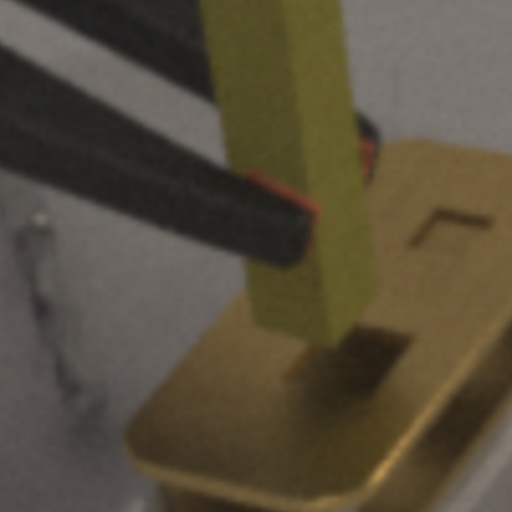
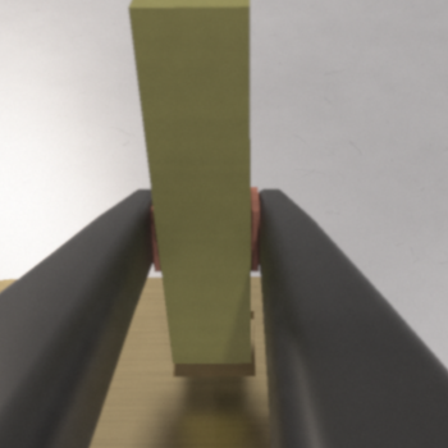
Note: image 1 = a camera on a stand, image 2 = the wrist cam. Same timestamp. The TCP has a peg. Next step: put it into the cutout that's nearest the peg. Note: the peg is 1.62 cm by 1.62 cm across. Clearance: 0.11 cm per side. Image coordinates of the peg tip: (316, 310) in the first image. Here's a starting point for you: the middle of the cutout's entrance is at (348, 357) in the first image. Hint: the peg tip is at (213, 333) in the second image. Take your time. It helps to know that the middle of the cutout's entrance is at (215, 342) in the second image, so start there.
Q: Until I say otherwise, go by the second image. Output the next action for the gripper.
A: Swing the peg's rear end 4° nearer to the camera, pivoting on its tip. Shift the peg 4.7 mm further from the camera. Then slide it straight in.

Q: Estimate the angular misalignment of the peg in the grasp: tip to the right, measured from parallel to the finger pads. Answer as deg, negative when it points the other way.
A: 1
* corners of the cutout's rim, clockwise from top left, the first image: (330, 317), (418, 336), (368, 399), (278, 379)
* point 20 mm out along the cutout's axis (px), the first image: (328, 268)
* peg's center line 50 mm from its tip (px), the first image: (281, 75)
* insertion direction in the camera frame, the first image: [0.15, 0.74, 0.66]
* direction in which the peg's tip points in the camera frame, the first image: [0.08, 0.72, 0.68]
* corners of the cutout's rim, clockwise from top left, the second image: (178, 311), (253, 311), (256, 376), (172, 377)
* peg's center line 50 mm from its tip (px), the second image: (201, 131)
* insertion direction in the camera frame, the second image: [0.00, 0.74, 0.67]
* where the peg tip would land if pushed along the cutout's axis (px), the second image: (214, 359)
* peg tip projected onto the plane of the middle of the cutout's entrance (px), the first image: (326, 352)
